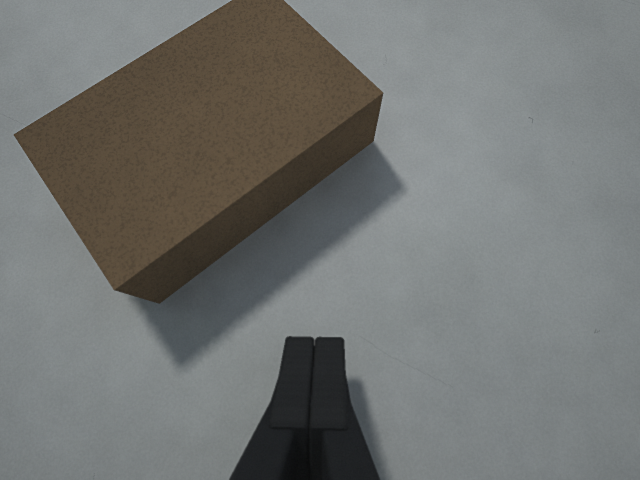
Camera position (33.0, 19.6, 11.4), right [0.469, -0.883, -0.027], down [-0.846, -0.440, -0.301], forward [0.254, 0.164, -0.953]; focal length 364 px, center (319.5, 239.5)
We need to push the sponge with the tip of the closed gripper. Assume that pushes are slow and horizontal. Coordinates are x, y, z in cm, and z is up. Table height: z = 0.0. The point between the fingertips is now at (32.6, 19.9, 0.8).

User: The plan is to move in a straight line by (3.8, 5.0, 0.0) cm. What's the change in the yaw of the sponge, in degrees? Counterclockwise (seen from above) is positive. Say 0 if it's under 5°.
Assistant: 0

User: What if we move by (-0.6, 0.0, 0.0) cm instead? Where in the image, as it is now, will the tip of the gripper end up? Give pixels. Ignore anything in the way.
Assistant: (305, 383)
